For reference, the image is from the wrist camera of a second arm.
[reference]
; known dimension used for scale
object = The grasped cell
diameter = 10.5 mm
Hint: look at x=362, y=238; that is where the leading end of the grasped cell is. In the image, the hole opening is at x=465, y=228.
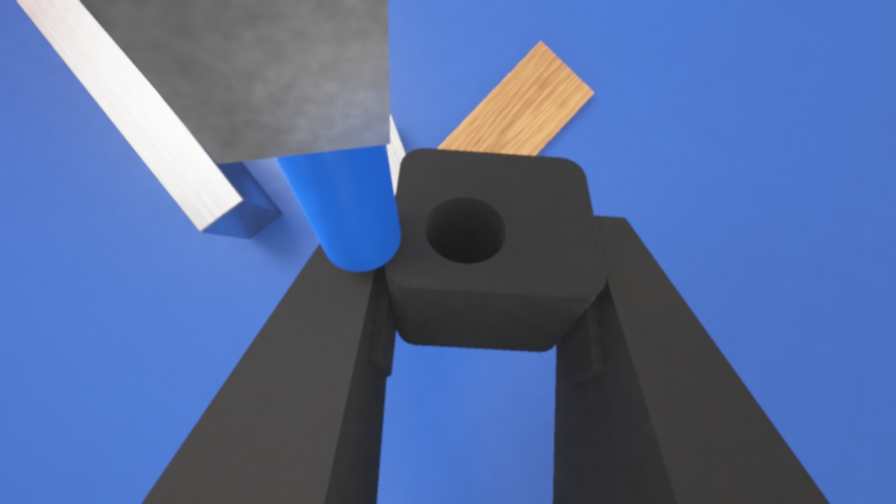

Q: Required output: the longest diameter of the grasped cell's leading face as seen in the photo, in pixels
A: 75
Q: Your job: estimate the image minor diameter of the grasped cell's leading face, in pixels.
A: 62
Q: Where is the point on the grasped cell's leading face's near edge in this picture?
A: x=361, y=271
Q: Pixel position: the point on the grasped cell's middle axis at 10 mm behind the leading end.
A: x=347, y=194
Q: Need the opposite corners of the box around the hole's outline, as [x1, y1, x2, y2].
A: [424, 197, 506, 263]
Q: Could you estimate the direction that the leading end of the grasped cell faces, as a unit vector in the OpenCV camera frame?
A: [-0.04, 0.47, 0.88]
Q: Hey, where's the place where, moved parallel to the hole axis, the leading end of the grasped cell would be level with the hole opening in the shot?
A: x=364, y=244
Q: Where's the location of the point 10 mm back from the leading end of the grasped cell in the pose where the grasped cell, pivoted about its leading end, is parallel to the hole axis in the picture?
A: x=350, y=189
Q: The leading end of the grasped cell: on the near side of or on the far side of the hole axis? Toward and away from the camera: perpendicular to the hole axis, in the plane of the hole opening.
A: near side
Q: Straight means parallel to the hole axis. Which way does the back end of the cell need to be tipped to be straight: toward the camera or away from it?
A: The back end needs to be tipped away from the camera.
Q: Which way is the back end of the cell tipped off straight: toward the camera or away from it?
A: The back end is tipped toward the camera.
